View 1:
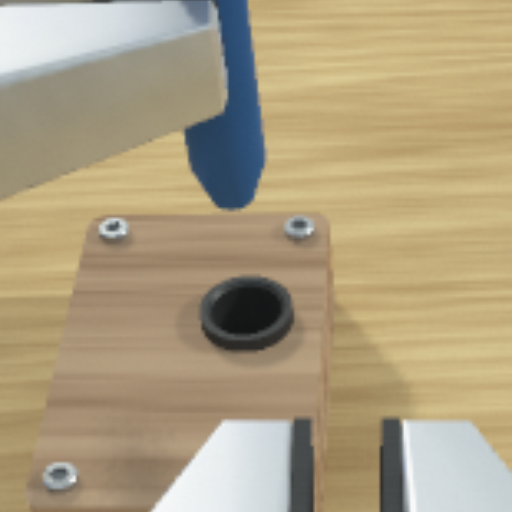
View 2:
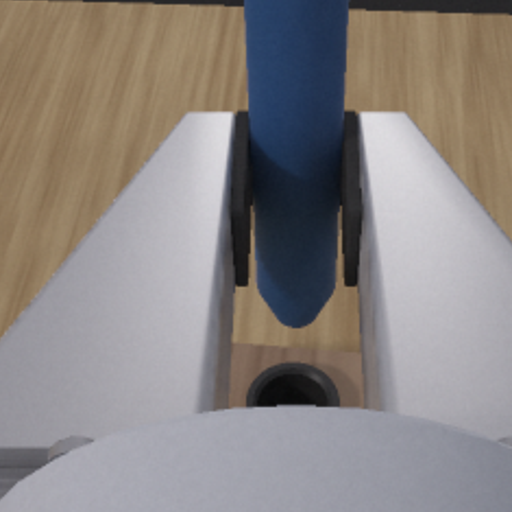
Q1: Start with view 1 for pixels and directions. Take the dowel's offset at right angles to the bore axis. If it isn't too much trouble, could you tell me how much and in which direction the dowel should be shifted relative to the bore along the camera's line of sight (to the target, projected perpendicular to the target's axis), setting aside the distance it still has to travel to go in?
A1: 0.7 mm away from the camera
